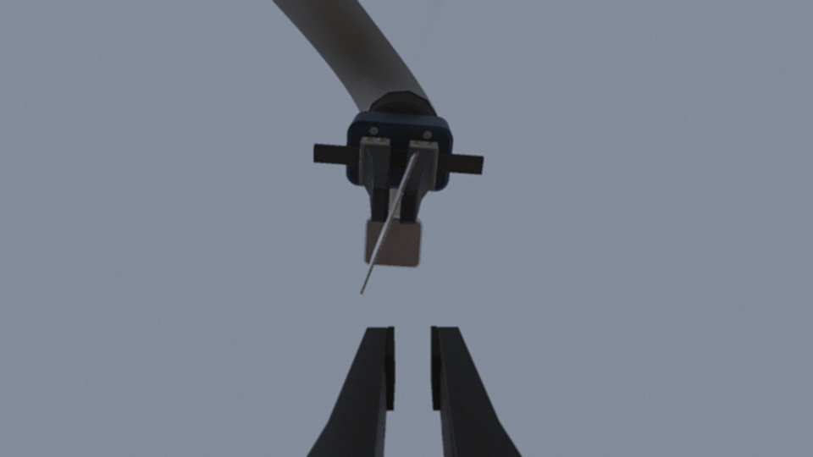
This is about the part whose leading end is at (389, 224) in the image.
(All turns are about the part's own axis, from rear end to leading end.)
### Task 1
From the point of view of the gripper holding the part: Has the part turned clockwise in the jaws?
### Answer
no
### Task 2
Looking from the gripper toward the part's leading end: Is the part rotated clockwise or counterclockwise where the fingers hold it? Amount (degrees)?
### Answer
18° counterclockwise
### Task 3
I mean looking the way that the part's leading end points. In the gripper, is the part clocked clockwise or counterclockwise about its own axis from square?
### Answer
counterclockwise
